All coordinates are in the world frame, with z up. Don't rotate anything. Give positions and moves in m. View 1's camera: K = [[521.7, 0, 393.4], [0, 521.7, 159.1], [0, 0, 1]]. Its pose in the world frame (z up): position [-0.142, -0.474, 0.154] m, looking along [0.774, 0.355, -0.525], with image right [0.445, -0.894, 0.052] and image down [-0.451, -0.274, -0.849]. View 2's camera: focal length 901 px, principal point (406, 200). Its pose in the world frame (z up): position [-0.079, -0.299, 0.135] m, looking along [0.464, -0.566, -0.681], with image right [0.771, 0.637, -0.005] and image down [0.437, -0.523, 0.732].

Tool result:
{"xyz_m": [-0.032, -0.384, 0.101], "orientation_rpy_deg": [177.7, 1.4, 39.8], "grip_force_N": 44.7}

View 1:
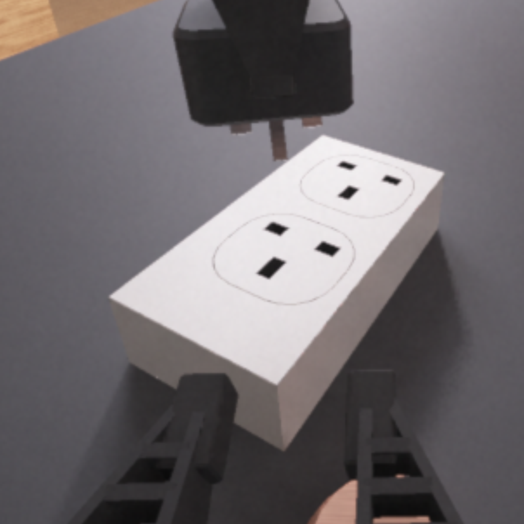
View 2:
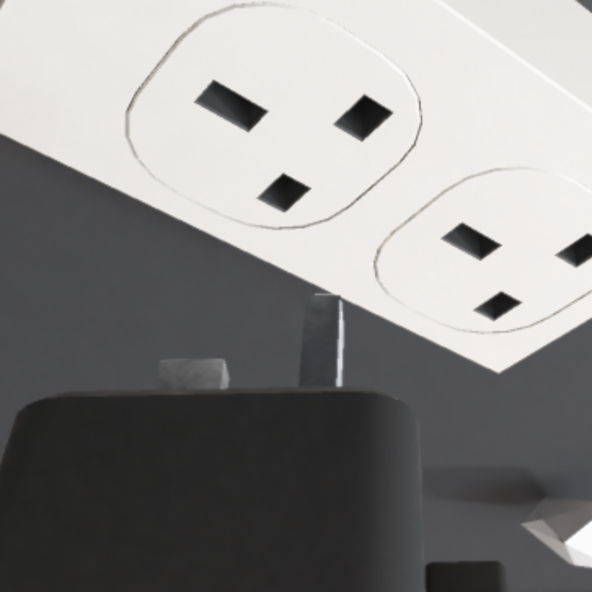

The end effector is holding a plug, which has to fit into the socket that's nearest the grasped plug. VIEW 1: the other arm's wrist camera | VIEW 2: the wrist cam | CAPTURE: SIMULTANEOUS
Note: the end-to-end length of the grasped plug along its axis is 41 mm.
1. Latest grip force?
44.7 N

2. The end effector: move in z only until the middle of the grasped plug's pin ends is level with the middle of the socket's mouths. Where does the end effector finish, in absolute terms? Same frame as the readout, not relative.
[-0.032, -0.384, 0.058]

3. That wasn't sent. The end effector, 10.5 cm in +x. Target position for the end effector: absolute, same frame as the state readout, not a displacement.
[0.073, -0.384, 0.101]
